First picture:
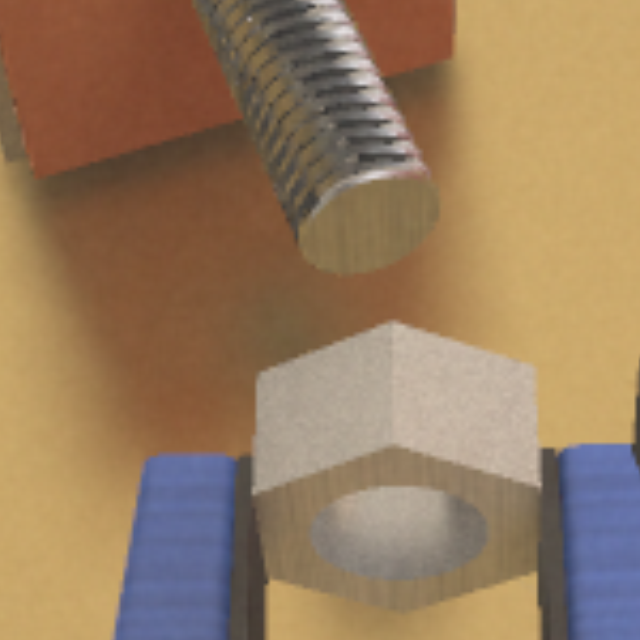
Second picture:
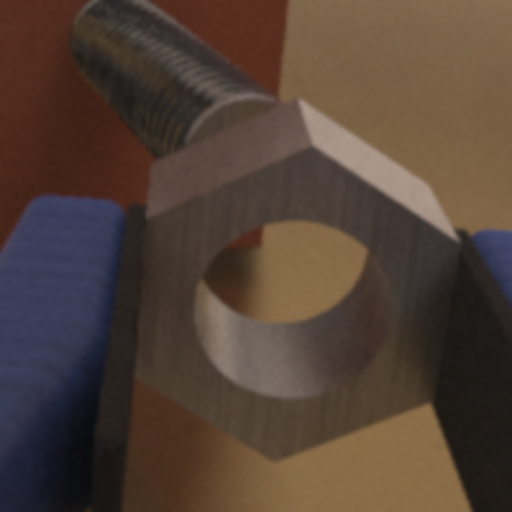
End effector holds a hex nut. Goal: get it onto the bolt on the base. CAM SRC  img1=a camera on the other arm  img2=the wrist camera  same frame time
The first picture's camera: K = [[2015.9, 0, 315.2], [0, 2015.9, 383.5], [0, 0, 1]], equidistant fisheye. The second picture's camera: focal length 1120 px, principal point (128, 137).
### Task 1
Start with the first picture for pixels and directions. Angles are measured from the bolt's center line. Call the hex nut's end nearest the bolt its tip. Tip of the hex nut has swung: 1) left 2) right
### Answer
2
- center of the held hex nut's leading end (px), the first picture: (398, 413)
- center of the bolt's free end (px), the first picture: (372, 226)
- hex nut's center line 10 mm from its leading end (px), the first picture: (399, 501)
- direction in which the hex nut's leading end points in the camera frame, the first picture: [0.02, -0.81, 0.58]
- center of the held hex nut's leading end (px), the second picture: (280, 245)
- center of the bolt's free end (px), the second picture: (243, 158)
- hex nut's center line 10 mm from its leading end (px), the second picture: (289, 292)
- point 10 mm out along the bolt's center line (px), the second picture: (278, 191)
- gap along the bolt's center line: 22.6 mm
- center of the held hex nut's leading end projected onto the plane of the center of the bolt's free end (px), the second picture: (200, 161)
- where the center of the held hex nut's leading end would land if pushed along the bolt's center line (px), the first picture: (323, 241)
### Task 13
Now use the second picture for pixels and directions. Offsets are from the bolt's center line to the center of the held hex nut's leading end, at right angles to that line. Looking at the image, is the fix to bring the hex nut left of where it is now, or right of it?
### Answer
The fix is to bring it right.
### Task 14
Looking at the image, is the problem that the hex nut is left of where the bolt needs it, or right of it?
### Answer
It's left of it.
